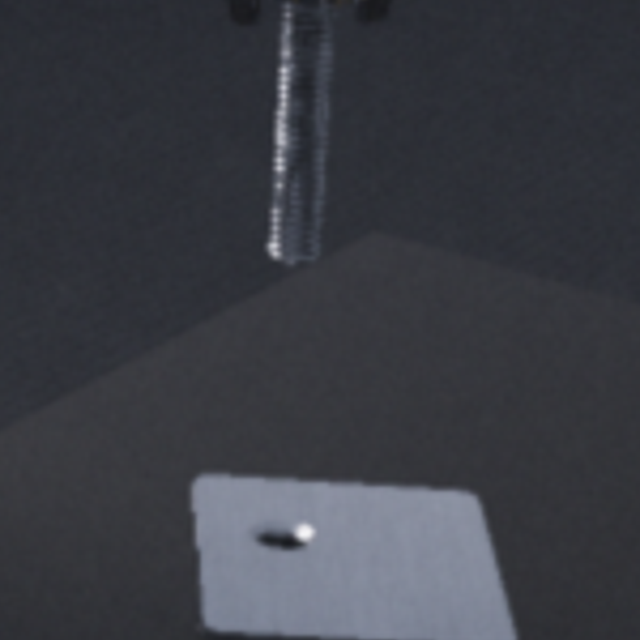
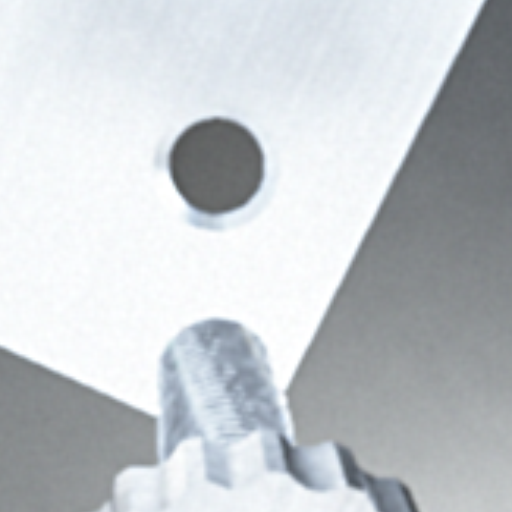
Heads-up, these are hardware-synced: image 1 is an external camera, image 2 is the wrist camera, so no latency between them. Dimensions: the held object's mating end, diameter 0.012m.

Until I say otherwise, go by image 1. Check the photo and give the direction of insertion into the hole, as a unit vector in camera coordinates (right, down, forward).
[-0.11, 0.82, 0.56]

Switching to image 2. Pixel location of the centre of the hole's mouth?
(216, 168)

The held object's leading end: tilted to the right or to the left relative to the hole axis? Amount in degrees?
left, 2°

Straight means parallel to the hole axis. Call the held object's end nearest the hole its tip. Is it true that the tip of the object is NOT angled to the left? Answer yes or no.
no

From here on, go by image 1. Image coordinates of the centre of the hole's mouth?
(282, 535)

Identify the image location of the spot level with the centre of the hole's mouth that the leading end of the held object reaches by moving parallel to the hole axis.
(271, 524)

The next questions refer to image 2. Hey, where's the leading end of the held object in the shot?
(215, 370)

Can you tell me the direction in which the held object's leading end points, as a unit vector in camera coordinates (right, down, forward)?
[-0.06, -0.32, 0.95]

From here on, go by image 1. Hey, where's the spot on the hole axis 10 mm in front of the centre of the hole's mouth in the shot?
(285, 499)

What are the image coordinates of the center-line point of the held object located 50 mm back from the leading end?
(307, 48)

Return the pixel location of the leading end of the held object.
(294, 254)

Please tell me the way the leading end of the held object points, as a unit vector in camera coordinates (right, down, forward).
[-0.09, 0.81, 0.58]

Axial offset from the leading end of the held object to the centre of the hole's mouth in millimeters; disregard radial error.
72 mm

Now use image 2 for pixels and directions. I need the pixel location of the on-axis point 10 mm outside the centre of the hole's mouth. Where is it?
(216, 183)

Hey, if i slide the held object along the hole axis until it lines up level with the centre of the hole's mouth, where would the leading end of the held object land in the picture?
(213, 217)

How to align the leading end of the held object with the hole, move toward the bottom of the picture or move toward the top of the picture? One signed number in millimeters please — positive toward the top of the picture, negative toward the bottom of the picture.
+7

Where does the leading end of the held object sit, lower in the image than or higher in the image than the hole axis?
lower

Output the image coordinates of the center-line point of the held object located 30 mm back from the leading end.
(230, 468)

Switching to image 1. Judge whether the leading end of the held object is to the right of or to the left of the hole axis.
left

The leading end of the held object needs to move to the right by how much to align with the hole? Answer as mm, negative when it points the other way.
+3

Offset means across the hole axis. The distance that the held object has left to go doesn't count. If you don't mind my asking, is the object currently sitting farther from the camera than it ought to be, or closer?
farther

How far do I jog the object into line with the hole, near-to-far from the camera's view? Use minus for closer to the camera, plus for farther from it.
-6 mm
